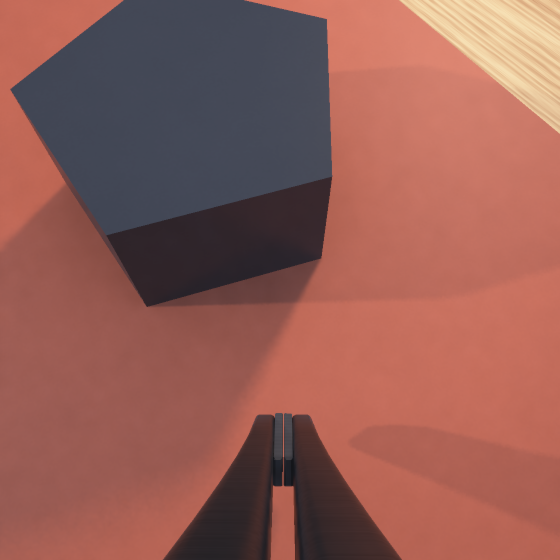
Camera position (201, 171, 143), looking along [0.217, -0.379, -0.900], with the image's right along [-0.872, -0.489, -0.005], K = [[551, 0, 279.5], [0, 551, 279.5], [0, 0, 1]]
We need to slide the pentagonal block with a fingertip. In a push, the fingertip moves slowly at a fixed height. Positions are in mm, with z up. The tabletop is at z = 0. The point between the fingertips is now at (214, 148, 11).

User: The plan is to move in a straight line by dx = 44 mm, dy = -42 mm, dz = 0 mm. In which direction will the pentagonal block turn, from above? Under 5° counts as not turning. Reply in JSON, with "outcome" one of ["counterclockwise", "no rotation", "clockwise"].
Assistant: {"outcome": "no rotation"}

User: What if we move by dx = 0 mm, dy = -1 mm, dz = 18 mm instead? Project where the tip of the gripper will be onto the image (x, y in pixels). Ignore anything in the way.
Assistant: (286, 402)
